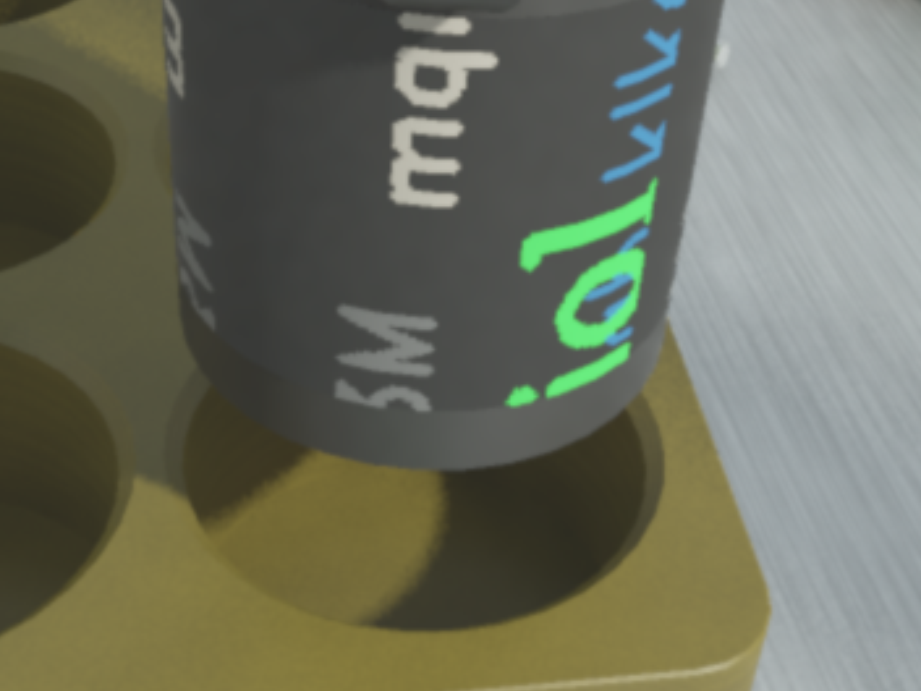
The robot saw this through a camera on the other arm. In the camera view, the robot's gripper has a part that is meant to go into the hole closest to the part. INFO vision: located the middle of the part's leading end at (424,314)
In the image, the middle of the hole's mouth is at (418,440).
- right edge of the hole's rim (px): (647,454)
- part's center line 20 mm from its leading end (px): (433,167)
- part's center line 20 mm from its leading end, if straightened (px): (433,167)

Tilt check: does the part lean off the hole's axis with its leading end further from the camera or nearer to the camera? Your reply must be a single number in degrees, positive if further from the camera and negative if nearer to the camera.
0.0
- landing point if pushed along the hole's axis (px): (417,432)
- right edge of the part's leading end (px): (643,328)
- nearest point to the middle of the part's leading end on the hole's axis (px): (425,322)

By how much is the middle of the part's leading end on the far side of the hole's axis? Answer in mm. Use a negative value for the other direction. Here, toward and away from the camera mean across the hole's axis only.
1
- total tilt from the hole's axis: 0.0°
